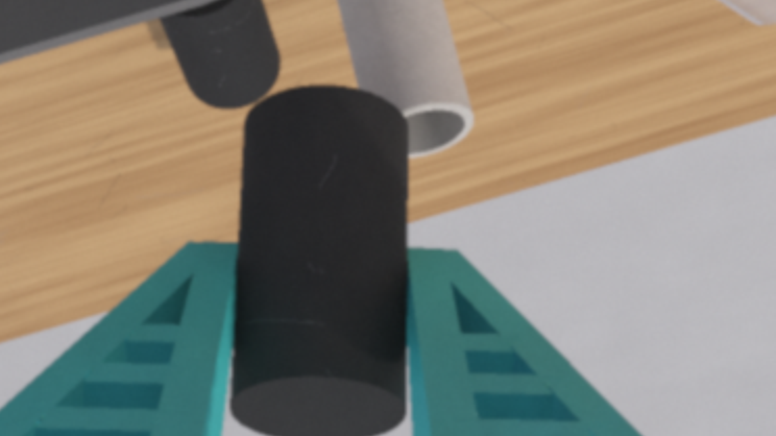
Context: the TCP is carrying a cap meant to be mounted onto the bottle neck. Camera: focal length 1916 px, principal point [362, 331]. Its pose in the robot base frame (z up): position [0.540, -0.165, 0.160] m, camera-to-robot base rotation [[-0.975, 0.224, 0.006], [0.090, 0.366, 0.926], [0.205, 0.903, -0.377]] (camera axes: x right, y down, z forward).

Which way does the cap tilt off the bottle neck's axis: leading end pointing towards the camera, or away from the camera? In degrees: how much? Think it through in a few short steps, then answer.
If it were straight, the cap would be seen about 62° from end-on
It's seen about 59° from end-on
Its tail end leans 62 - 59 = 3° towards the camera, so its leading end points away from the camera
So: away, 3°
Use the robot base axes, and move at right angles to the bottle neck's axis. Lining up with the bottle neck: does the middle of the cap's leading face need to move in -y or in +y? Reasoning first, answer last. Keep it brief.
Move right ≈ 8.7 mm, along [-1.00, -0.03, 0.00]
Move away from the camera ≈ 10.8 mm, along [-0.03, 1.00, 0.00]
y: 8.7 × -0.03 + 10.8 × 1.0 = 10.5 mm
So: +y
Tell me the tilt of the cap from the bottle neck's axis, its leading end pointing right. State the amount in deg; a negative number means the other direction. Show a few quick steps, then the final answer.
Leading end at [326, 126]
20 mm back along its center line: [320, 324]
If it were straight, that would be at [371, 323]
The difference has a component of 49.5 px left
At about 11.43 px/mm, that's 49.5 / 11.43 = 4.3 mm
Its tail end leans asin(4.3 / 20) = 12° that way, so its leading end points right
So: 12
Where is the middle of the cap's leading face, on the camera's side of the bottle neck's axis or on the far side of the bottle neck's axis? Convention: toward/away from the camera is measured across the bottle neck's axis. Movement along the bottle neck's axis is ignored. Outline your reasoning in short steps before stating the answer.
Leading end at [326, 126], bottle neck at [422, 132]
Gap along the axis ≈ 2.7 mm
Pushed straight on, it lands at [320, 101]
Its miss has a component of 54.4 px towards the camera
Scale that way ≈ 5.04 px/mm
Offset = 54.4 / 5.04 = 10.8 mm
So: camera's side
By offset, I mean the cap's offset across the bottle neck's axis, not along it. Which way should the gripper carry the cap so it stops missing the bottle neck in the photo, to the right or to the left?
It should carry it to the right.
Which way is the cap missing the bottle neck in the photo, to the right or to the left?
It's missing it to the left.
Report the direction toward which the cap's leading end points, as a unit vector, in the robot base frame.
[-0.22, 0.05, -0.97]
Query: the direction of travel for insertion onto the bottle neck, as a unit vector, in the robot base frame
[0.00, 0.00, -1.00]
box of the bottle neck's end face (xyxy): [371, 104, 474, 158]
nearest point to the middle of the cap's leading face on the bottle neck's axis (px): [428, 156]
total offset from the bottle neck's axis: 13.9 mm
